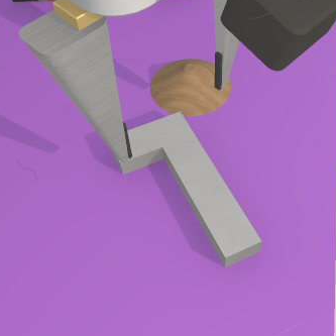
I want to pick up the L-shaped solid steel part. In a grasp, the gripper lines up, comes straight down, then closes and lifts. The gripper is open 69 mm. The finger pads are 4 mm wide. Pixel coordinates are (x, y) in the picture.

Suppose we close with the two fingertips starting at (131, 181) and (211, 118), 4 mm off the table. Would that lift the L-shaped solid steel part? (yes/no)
yes
